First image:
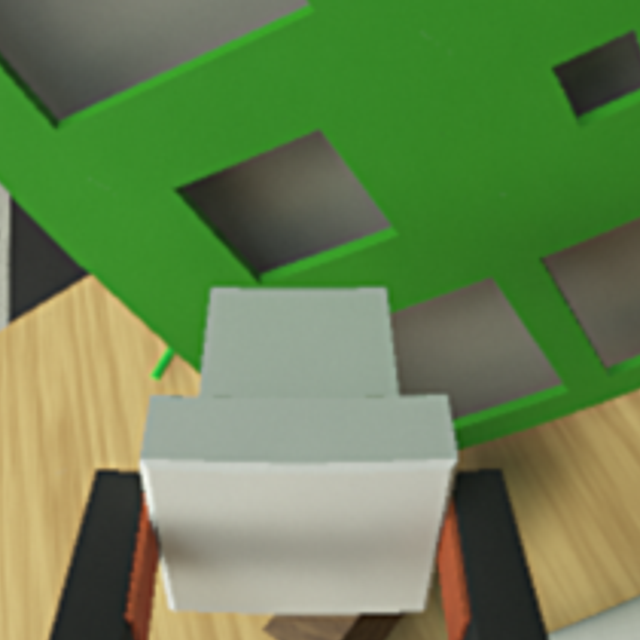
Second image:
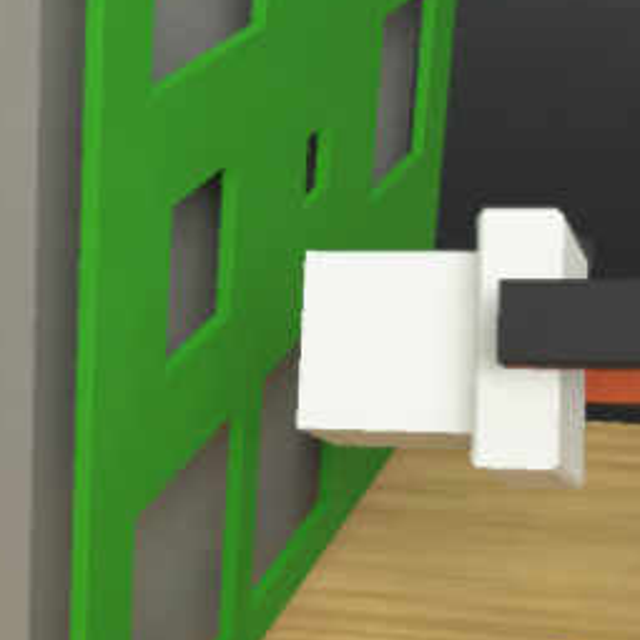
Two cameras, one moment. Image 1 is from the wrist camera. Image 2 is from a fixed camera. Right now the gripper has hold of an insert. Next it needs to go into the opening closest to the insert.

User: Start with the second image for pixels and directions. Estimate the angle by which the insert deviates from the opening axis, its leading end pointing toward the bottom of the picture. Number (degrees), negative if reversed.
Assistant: +9.6
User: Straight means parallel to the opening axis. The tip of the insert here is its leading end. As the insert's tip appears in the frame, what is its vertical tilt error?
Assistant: Tip tilted down
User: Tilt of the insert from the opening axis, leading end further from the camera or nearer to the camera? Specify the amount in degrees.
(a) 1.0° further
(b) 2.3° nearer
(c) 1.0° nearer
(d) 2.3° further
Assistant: b
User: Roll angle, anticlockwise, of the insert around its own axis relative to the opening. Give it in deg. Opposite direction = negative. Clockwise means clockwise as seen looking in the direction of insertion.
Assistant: -29.8
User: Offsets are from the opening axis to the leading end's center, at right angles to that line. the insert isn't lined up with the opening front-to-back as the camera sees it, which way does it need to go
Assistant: forward, toward the camera
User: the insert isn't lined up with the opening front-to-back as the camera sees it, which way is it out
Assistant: back, away from the camera
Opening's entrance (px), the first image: (287, 213)
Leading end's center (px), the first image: (298, 350)
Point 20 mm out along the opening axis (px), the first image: (284, 293)
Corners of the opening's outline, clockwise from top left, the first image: (172, 189), (319, 128), (398, 235), (260, 285)
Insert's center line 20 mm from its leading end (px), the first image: (298, 431)
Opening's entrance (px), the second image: (202, 263)
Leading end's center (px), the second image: (321, 351)
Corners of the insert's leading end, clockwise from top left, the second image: (306, 251), (343, 282), (335, 445), (297, 427)
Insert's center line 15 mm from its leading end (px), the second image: (404, 353)
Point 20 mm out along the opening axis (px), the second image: (306, 282)
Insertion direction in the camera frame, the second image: [-0.94, -0.16, 0.31]
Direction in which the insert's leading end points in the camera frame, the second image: [-0.97, 0.00, 0.25]
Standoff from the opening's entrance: 24.6 mm
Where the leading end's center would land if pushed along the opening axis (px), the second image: (193, 326)
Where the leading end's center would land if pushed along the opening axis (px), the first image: (301, 252)
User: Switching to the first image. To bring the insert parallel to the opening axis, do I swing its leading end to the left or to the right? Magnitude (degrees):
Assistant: 0.9° right
